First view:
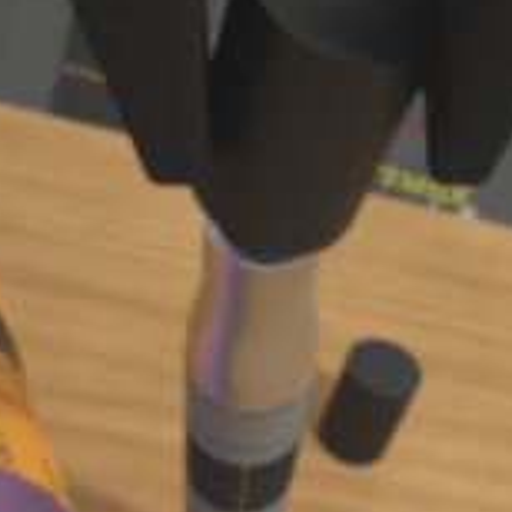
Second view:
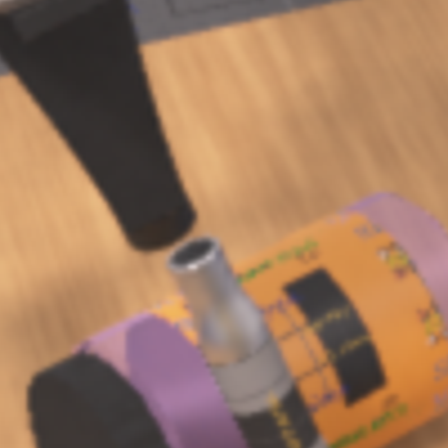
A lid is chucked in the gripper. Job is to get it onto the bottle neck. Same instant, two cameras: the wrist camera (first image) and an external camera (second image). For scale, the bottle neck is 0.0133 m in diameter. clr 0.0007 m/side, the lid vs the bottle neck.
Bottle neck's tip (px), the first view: (265, 214)
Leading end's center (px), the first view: (273, 180)
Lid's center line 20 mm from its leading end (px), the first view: (339, 7)
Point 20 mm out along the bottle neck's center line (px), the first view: (281, 59)
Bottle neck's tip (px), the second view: (192, 252)
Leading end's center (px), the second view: (161, 227)
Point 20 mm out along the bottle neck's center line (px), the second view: (158, 181)
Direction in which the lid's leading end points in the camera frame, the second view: [0.30, 0.76, 0.58]
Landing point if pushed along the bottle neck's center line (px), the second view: (178, 260)
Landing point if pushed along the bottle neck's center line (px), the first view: (266, 244)

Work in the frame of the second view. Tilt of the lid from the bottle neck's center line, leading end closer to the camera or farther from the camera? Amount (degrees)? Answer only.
Farther, 11°

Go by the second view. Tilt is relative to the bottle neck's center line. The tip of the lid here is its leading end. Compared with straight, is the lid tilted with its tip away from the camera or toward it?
It's tilted with its tip away from the camera.

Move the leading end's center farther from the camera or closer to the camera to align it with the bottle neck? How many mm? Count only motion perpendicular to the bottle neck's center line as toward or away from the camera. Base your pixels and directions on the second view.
Farther, 0.2 mm
